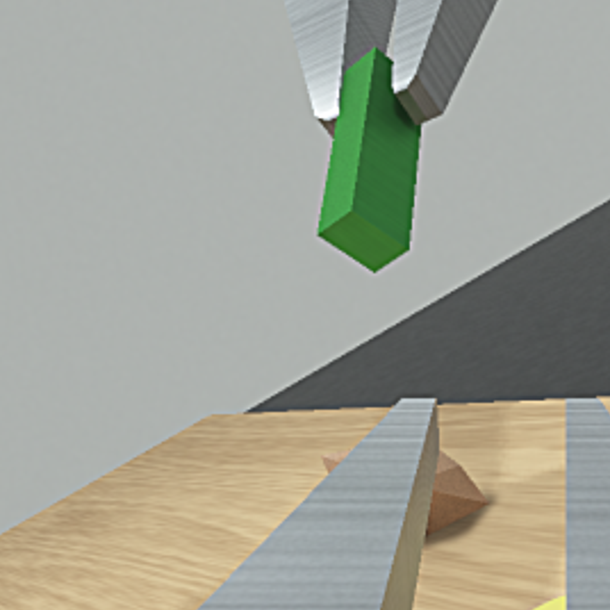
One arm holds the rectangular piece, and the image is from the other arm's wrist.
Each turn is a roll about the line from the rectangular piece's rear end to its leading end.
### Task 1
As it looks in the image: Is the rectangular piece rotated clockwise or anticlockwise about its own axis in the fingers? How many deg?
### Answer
Anticlockwise, 16.8 degrees
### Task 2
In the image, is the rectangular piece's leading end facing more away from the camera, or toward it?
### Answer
Toward
